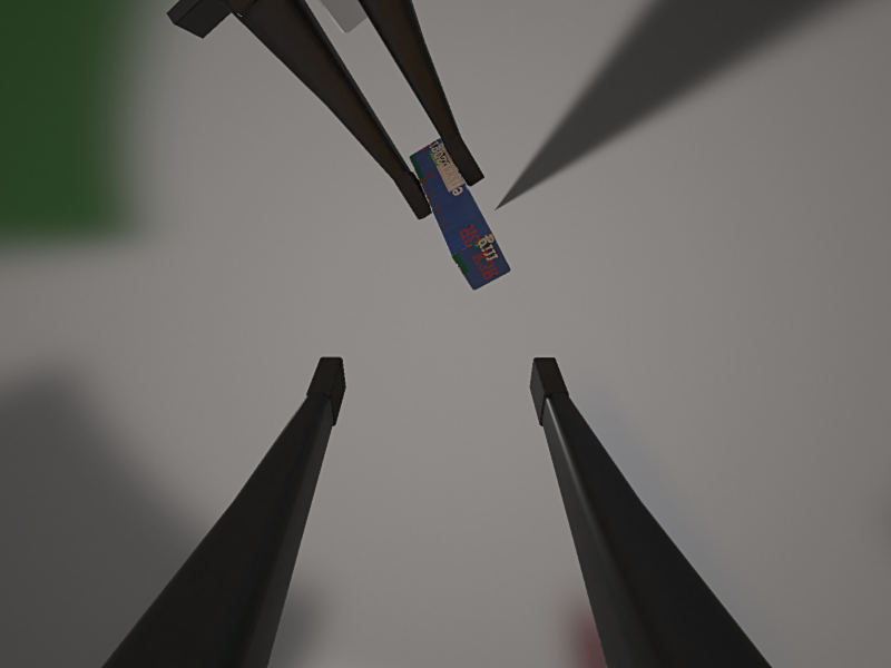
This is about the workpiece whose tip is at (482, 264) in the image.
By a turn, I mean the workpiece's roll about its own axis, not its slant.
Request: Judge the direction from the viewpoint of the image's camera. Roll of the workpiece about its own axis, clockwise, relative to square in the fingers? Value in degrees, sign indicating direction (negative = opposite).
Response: 5
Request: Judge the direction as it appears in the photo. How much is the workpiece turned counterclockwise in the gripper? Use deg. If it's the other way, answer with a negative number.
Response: -5
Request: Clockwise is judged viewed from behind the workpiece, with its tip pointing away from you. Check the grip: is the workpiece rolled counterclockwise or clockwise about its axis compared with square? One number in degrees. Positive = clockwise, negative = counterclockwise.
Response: -5
